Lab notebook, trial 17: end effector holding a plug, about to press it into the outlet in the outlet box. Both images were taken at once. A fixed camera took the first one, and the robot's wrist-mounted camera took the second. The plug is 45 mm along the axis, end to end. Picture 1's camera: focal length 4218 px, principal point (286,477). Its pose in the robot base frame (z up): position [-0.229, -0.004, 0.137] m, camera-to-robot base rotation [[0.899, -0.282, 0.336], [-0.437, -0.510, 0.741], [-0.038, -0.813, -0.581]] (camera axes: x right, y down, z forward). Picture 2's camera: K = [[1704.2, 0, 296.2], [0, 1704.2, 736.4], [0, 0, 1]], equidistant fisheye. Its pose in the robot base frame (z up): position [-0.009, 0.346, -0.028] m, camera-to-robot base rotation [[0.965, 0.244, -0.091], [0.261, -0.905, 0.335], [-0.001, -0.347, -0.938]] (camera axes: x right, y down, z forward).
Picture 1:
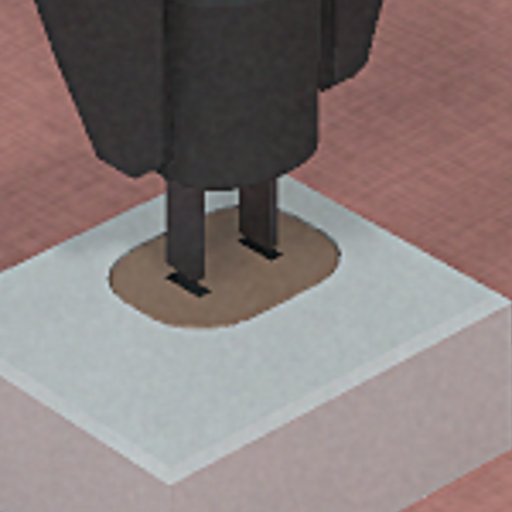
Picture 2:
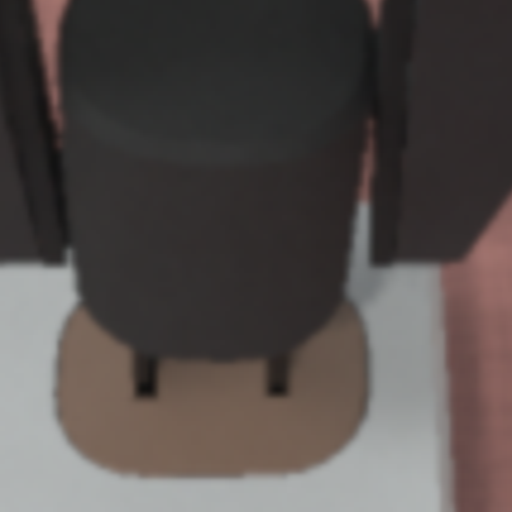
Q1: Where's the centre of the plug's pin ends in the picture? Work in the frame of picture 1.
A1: (222,257)
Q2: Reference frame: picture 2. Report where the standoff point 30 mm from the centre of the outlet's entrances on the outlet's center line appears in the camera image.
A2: (196,169)
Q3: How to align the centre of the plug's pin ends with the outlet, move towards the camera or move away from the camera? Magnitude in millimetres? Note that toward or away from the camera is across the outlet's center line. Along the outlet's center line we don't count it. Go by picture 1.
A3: 0.0 mm
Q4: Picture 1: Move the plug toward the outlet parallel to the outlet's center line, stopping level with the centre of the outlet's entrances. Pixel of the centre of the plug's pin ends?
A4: (222,266)
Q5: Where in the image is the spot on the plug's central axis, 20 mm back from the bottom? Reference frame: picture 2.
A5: (212,231)
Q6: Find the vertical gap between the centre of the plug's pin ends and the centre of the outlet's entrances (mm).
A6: 1.4
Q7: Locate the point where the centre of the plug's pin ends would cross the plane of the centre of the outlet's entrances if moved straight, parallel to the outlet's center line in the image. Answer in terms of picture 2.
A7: (209,365)
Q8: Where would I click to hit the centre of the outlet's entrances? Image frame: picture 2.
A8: (212,367)
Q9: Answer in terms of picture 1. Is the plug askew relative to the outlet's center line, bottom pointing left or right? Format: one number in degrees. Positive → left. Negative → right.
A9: 3
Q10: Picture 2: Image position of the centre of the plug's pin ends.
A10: (209,358)
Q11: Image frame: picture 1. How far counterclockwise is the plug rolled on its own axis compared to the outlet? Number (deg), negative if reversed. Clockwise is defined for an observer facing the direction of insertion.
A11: -1
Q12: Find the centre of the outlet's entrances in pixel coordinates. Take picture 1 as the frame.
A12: (224,266)
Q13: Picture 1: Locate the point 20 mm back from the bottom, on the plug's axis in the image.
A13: (221,124)
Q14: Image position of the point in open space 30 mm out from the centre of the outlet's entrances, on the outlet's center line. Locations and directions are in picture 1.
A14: (213,70)
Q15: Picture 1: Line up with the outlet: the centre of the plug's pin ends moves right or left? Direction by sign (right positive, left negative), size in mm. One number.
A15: 0.3
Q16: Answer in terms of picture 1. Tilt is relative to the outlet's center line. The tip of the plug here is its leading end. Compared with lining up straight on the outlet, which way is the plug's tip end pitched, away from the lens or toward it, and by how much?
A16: Toward the lens, 2°
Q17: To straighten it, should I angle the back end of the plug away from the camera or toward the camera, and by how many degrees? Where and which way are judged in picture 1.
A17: Toward the camera, 2 degrees
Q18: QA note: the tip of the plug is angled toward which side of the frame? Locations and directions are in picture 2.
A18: Left
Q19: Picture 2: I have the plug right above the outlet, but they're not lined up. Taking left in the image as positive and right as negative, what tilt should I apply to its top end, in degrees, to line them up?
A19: 3°
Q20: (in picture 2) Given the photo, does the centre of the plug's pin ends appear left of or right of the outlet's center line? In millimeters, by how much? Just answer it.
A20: 0.2 mm left
